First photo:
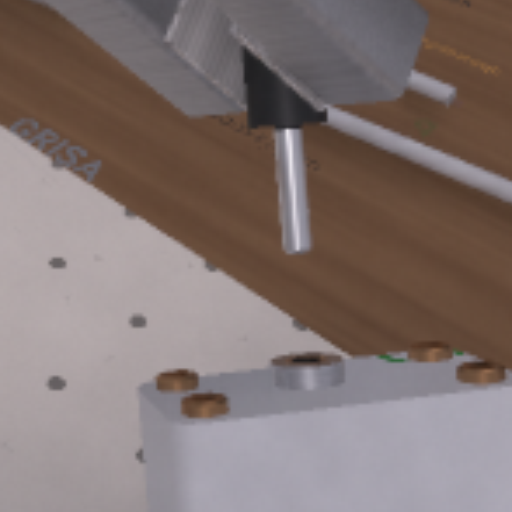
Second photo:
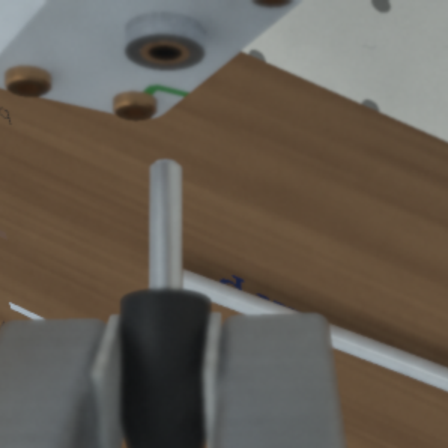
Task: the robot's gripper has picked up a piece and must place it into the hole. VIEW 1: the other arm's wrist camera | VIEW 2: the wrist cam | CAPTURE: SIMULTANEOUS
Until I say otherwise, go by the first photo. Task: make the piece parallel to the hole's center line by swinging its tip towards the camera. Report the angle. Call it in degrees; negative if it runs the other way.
0
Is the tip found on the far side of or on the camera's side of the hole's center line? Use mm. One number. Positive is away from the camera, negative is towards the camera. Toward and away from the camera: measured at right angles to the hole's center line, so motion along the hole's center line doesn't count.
0
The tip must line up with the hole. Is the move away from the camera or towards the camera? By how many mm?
0 mm
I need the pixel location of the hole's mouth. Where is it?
(306, 359)
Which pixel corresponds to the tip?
(298, 252)
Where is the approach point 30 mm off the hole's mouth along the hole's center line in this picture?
(289, 147)
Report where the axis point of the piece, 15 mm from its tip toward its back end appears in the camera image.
(289, 146)
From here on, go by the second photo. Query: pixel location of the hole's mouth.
(165, 52)
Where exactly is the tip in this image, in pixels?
(165, 164)
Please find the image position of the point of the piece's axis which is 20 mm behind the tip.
(165, 317)
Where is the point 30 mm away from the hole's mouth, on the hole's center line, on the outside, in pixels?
(166, 276)
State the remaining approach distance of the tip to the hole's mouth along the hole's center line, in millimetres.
15 mm
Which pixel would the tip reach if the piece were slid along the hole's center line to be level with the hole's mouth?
(165, 52)
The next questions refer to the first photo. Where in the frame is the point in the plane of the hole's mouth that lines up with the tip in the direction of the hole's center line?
(306, 359)
